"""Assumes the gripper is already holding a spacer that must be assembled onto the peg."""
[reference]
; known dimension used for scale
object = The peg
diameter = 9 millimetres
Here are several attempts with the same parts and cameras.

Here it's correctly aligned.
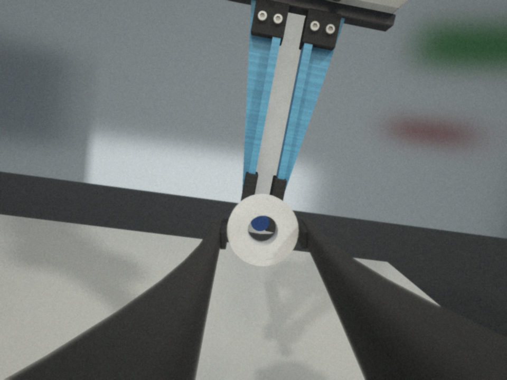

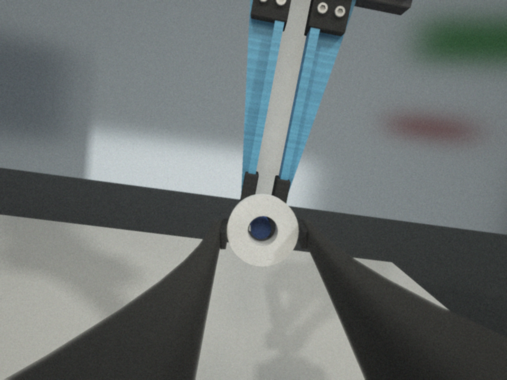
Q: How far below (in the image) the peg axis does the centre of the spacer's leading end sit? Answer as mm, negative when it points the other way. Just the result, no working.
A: -0.7
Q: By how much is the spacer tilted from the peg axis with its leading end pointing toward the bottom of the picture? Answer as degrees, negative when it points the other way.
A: 0
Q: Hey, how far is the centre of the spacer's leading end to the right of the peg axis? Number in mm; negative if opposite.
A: 0.3
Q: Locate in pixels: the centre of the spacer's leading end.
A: (261, 227)
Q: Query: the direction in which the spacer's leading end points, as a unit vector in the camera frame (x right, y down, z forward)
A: [-0.02, -0.04, 1.00]

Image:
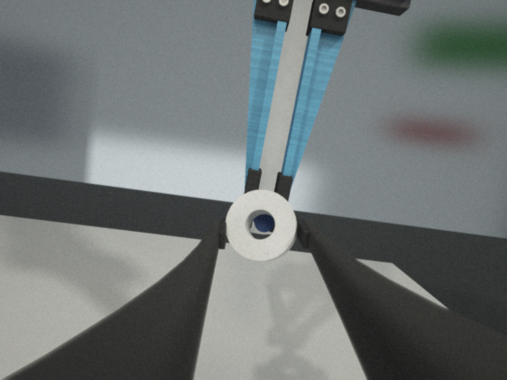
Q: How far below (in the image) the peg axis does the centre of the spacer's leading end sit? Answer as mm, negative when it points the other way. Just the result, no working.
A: 1.9
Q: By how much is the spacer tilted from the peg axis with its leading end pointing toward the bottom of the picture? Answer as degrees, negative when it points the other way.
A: 15
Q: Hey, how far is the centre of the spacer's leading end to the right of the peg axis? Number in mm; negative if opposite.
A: -0.3
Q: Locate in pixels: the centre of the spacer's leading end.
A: (264, 227)
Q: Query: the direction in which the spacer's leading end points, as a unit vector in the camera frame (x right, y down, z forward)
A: [0.17, 0.23, 0.96]

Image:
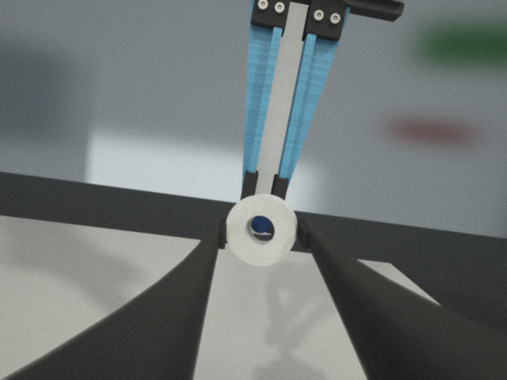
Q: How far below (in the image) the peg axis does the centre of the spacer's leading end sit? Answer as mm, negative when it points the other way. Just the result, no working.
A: 0.5
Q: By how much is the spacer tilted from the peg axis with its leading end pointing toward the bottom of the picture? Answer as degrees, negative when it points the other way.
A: 0
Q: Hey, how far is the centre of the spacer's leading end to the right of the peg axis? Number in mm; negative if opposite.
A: 1.5
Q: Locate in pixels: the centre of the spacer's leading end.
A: (264, 227)
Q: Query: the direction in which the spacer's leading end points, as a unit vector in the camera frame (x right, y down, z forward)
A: [0.21, -0.03, 0.98]

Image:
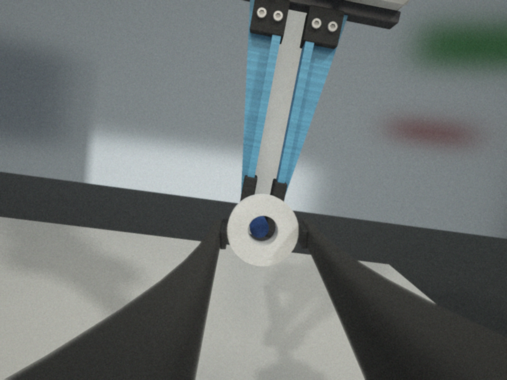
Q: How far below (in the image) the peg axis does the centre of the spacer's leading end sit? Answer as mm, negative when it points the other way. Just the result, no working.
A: -2.0
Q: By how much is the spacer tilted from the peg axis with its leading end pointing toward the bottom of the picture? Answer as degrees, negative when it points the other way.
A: 0
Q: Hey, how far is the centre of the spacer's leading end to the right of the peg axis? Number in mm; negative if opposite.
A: 0.6
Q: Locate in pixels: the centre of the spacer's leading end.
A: (261, 227)
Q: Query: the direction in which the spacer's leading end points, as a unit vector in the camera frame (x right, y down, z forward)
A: [-0.03, -0.03, 1.00]

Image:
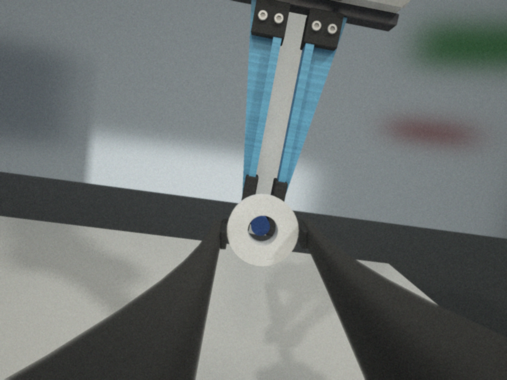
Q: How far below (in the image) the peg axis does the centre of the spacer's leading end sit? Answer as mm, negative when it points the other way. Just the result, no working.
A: -1.6
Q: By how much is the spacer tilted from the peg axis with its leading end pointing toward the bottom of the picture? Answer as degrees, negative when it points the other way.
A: 0
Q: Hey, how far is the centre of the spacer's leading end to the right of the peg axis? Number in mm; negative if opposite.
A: -0.1
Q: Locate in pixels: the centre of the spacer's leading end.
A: (261, 227)
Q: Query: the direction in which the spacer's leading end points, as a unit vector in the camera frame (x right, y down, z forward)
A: [-0.02, -0.02, 1.00]
